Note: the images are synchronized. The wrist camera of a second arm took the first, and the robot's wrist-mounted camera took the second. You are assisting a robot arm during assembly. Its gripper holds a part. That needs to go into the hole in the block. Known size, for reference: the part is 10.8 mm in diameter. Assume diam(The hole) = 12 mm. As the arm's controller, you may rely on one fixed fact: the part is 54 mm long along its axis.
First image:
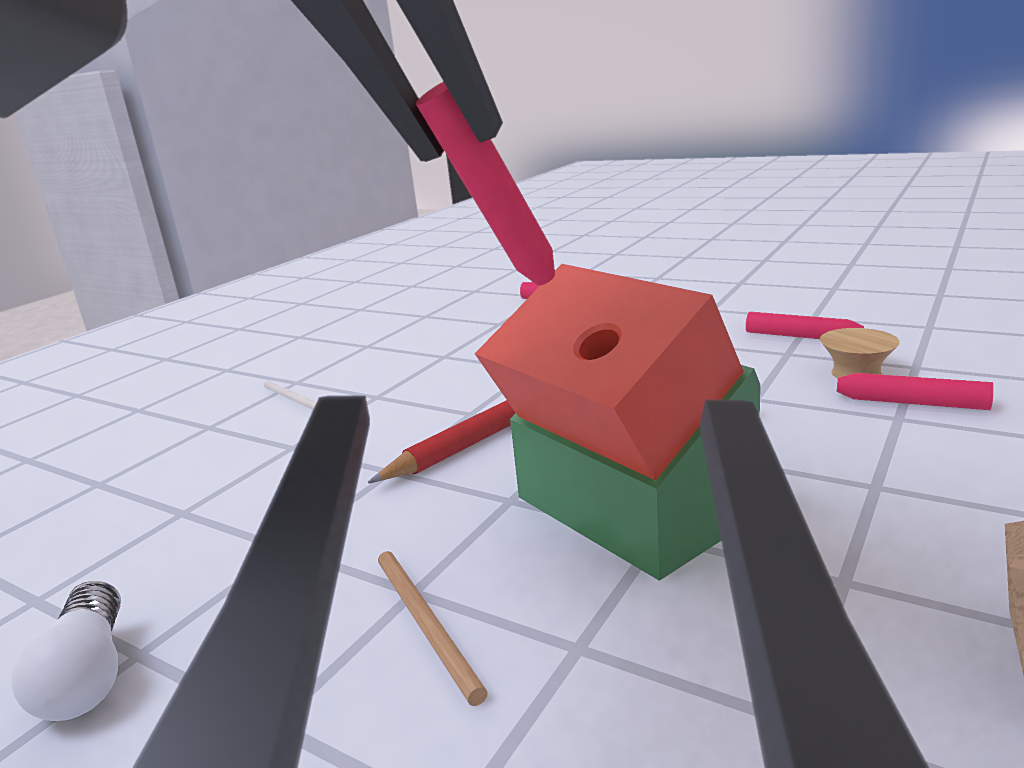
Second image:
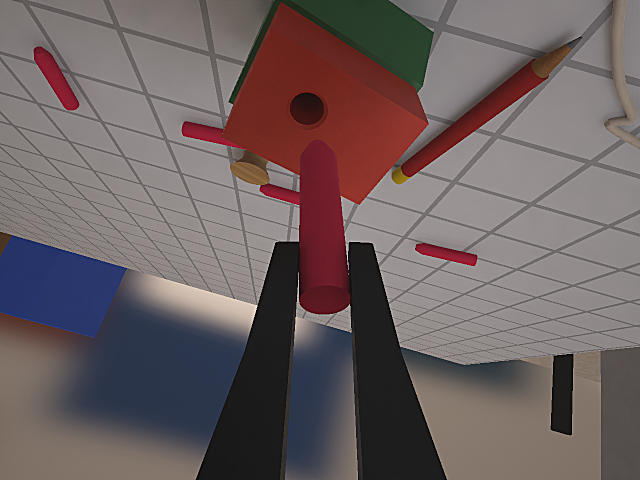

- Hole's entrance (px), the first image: (597, 341)
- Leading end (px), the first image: (545, 278)
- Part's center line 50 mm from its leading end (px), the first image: (445, 106)
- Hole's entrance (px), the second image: (306, 110)
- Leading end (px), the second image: (317, 147)
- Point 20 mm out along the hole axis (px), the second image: (304, 140)
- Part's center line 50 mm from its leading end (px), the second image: (324, 285)
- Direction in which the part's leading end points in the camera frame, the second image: [-0.02, -0.73, 0.68]
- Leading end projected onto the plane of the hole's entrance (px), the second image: (318, 109)
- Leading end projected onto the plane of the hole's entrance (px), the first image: (583, 344)

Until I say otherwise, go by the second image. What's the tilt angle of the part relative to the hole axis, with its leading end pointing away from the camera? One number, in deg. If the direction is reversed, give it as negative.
-4

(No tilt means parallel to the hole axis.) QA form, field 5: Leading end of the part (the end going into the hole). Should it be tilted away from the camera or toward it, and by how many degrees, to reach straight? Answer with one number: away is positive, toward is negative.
4°

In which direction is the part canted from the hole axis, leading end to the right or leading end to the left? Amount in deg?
Left, 3°

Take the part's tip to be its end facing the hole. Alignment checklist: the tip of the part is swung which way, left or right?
left

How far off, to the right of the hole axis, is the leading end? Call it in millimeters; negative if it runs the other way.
4

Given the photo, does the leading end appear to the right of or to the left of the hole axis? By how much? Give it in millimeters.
Right, 4 mm

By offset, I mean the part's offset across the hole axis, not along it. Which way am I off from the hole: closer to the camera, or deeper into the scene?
Closer to the camera.

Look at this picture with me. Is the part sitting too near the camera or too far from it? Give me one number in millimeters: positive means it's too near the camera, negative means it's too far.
+1 mm

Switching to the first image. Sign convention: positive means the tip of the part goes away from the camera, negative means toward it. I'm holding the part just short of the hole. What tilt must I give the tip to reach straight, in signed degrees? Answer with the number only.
5

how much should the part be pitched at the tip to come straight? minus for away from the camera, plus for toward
-5°
